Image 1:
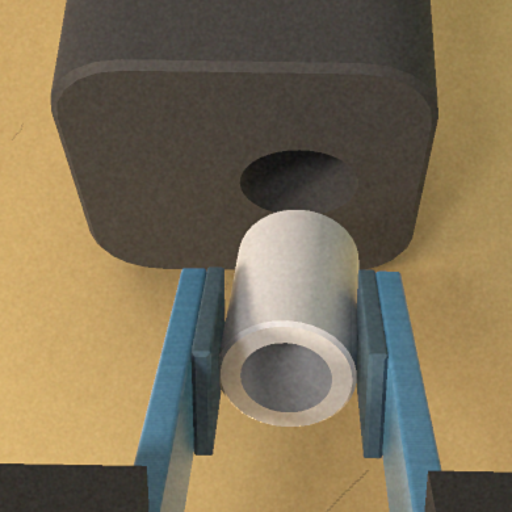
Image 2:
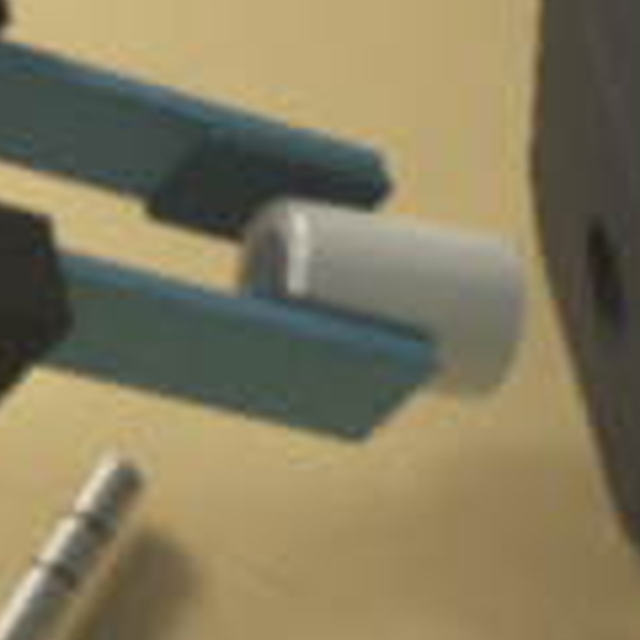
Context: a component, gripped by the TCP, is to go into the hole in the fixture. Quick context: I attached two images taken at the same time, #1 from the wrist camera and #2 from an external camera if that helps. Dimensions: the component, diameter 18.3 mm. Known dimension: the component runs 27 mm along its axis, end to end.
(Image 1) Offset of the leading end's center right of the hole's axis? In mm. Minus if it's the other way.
0.1
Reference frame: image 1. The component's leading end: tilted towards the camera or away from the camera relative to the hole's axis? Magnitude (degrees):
Away, 26 deg
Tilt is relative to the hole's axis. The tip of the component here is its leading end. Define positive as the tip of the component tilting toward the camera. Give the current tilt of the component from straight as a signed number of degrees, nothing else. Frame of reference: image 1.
-26
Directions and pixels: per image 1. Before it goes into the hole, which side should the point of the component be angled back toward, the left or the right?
It should be angled back toward the left.
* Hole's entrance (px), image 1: (298, 184)
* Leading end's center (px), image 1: (298, 260)
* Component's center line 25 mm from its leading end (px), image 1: (287, 369)
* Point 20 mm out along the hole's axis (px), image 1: (297, 296)
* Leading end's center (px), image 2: (484, 320)
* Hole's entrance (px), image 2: (608, 299)
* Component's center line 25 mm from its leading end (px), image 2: (280, 284)
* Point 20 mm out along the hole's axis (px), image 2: (430, 328)
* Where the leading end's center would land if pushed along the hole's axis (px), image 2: (608, 299)
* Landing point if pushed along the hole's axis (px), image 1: (299, 184)
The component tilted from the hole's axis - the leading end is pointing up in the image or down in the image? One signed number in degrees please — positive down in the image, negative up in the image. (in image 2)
17
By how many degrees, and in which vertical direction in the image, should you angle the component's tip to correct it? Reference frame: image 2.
17° up
